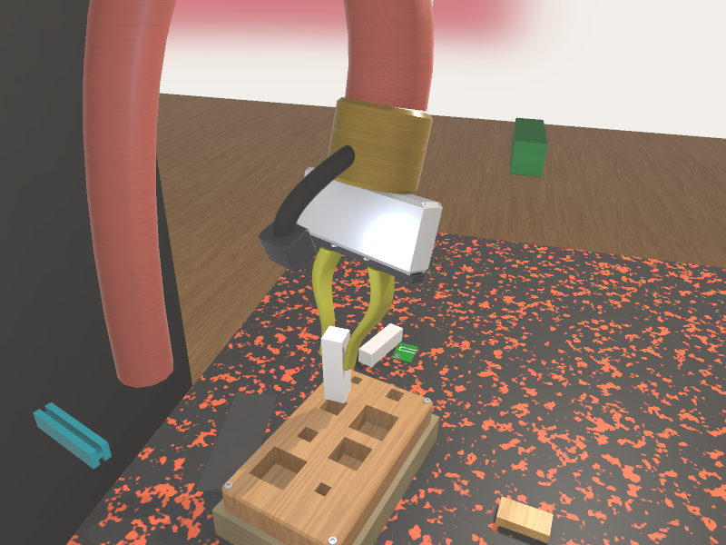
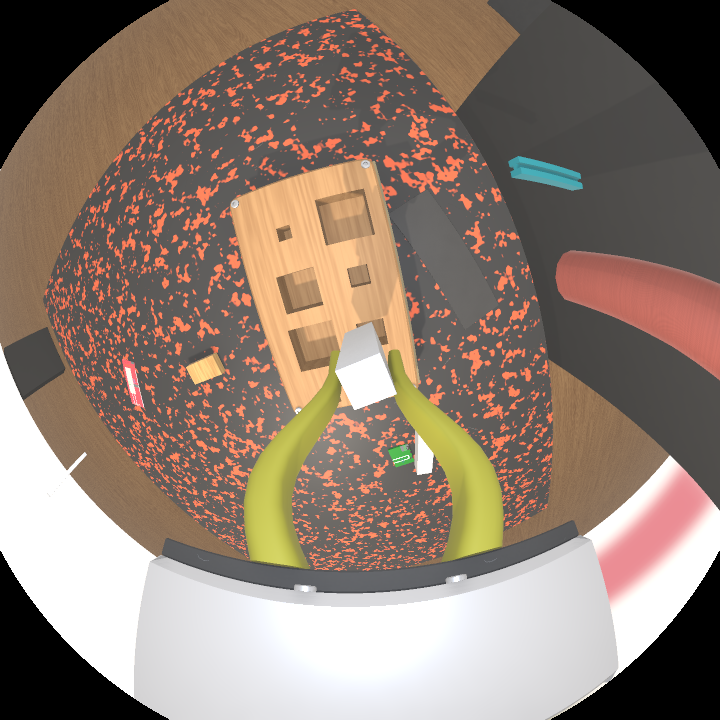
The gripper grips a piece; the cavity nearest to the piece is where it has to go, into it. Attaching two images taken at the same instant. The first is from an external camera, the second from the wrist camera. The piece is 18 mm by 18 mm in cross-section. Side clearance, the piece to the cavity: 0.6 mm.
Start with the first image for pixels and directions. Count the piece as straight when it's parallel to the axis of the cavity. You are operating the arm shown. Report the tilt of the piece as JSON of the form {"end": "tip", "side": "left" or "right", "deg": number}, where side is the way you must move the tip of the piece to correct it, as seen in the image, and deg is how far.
{"end": "tip", "side": "left", "deg": 2}
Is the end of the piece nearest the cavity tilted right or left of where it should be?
right
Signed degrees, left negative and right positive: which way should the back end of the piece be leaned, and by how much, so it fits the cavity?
+2°
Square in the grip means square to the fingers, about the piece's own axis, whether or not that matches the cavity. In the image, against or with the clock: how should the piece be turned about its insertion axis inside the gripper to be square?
with the clock
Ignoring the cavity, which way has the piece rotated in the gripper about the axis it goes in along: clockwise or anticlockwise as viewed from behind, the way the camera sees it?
anticlockwise
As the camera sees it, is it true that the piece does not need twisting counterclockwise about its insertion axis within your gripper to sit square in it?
Yes
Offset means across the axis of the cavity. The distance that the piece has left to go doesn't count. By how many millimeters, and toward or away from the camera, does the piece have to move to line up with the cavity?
5.3 mm away from the camera.
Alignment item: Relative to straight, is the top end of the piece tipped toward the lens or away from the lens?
The top end is tipped 3° toward the lens.
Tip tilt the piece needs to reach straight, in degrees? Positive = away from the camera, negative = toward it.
-3°
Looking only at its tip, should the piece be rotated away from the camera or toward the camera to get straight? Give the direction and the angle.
Toward the camera, 3°
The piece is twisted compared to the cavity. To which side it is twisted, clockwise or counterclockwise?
Counterclockwise
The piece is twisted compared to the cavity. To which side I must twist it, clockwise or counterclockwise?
Clockwise
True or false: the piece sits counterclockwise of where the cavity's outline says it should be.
True.
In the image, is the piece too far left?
No
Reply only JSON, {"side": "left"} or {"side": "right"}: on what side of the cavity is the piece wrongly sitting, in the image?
{"side": "right"}
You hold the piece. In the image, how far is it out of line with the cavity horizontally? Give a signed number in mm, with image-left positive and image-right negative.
-3.8 mm
